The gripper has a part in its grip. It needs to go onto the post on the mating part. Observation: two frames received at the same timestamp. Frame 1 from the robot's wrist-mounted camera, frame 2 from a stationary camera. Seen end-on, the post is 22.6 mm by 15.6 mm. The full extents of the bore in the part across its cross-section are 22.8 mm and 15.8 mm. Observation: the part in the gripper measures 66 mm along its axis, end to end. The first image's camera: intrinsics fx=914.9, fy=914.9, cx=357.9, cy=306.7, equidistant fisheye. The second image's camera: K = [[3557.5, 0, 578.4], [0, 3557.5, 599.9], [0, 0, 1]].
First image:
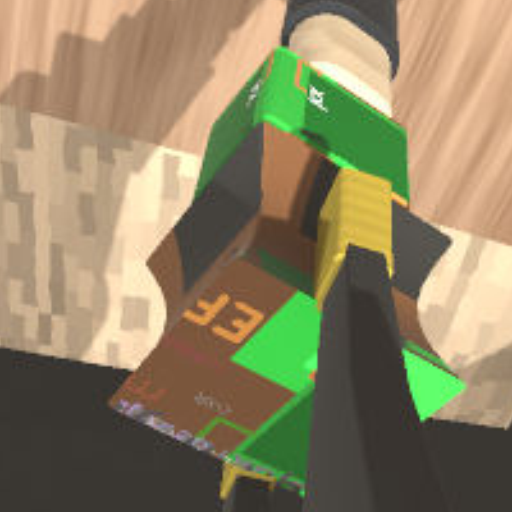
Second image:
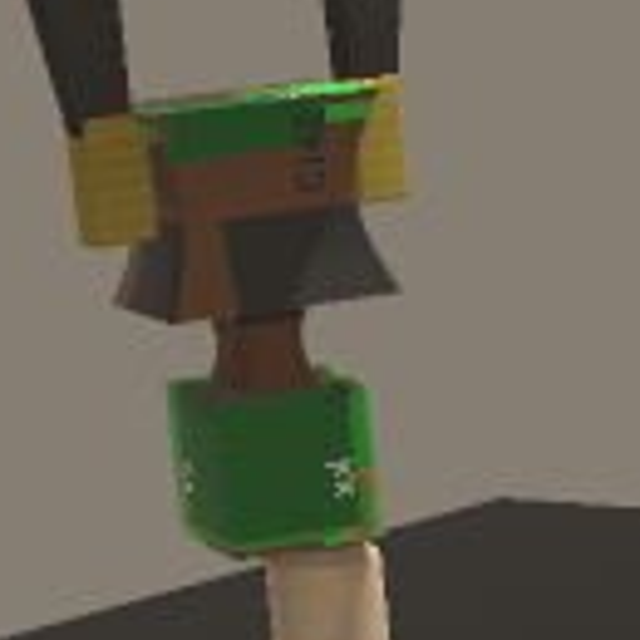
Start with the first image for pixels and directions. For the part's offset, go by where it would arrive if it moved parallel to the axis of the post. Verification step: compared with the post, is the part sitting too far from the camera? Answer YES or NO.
YES
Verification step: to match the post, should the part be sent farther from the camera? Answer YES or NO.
NO
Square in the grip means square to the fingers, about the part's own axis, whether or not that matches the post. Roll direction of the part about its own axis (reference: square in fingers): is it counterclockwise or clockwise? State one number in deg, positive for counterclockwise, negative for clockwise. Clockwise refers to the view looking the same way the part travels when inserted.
-16.6
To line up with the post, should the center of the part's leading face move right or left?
Right
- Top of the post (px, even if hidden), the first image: (335,114)
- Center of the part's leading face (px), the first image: (308,129)
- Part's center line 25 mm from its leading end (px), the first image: (299,210)
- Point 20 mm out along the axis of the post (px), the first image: (331,176)
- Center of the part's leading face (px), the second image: (281,535)
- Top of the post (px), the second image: (319,541)
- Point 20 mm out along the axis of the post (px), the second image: (304,409)
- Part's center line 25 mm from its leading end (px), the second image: (262,370)
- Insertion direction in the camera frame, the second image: [0.10, 0.97, 0.21]
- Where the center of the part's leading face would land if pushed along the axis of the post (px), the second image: (282,544)
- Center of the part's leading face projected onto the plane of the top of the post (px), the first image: (309,125)
